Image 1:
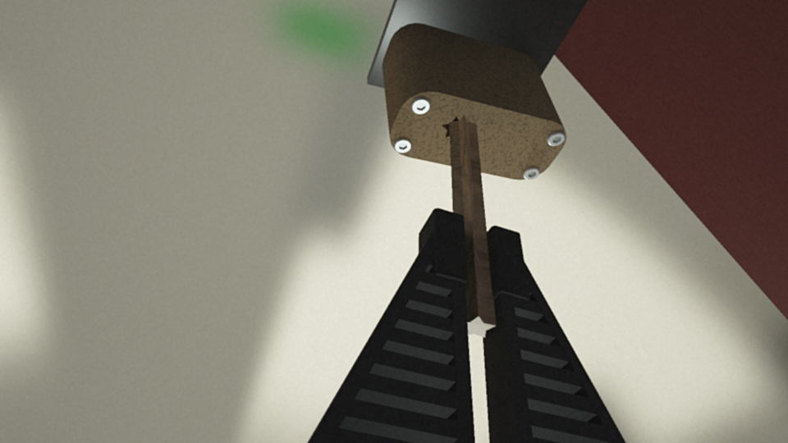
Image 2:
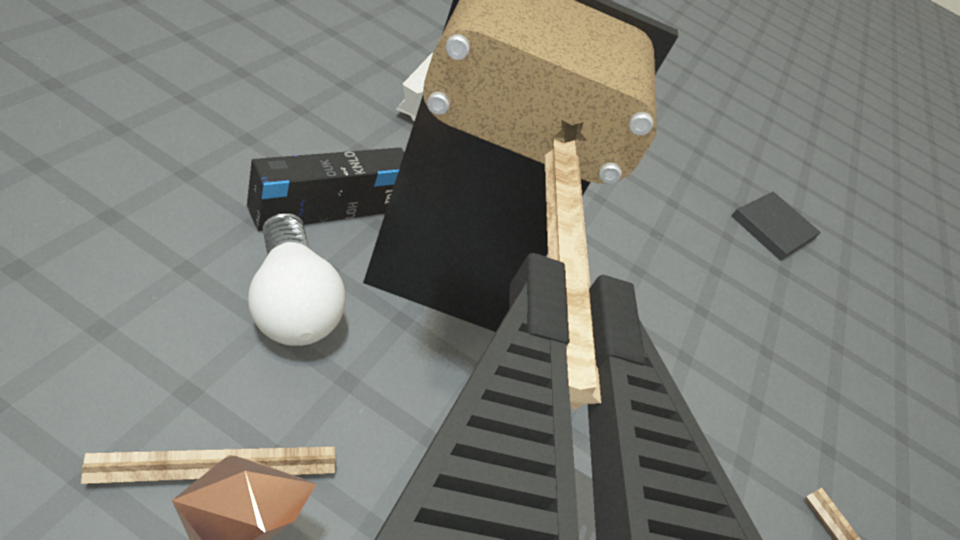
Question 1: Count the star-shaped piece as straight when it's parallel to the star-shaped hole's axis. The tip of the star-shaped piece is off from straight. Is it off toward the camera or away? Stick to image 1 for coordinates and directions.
away

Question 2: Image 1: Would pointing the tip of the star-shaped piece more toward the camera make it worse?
No

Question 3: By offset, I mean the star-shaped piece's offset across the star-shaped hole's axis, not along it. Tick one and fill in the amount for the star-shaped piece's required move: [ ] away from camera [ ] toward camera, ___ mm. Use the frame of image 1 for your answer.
Away from camera, 2.8 mm

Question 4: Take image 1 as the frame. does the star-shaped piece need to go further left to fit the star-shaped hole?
yes

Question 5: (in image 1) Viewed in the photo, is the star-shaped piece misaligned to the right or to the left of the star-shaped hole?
Right

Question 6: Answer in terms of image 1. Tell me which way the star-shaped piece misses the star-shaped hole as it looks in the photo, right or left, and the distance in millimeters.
Right, 2.4 millimeters

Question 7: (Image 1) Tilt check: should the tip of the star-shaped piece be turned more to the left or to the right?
left

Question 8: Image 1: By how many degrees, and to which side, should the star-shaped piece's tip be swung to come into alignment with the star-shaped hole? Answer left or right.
6 degrees, left

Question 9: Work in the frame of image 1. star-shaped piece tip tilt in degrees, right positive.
6
